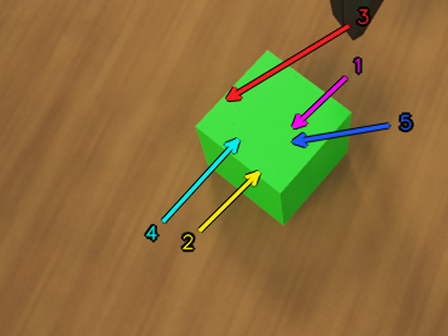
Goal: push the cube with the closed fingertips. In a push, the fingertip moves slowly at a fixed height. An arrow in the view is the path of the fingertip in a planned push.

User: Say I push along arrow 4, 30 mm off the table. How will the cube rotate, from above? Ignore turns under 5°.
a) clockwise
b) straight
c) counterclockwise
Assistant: a
